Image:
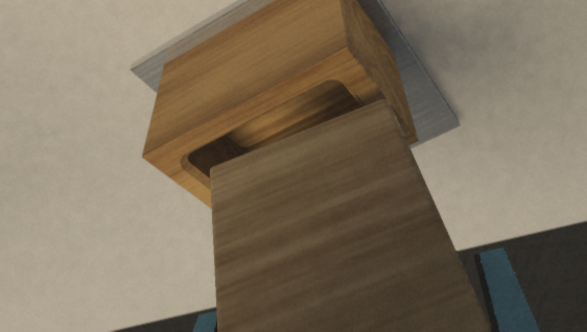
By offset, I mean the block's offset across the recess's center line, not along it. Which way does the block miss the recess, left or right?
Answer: right
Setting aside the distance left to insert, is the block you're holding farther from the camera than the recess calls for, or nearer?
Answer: Nearer
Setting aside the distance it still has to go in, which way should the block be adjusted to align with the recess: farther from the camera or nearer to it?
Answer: Farther
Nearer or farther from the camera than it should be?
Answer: nearer
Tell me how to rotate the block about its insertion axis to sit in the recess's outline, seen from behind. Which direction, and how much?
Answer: Counterclockwise, 13 degrees
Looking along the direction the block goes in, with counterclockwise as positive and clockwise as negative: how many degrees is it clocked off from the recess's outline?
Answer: -13°
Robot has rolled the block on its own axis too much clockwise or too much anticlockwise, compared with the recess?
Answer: clockwise
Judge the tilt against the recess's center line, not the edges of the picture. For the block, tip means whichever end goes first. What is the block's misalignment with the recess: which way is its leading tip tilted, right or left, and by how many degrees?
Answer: Left, 7 degrees
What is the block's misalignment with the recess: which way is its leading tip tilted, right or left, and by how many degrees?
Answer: Left, 7 degrees
